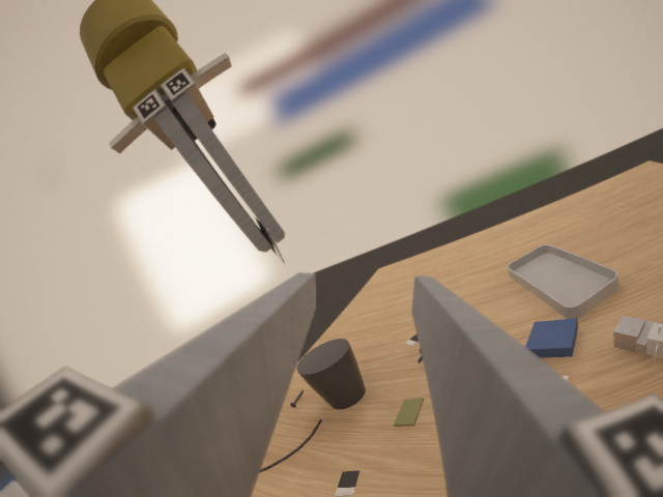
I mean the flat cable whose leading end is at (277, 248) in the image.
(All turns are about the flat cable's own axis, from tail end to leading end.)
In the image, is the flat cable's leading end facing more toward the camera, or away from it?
Toward

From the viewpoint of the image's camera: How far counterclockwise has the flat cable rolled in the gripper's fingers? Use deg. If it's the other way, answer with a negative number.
-13.3
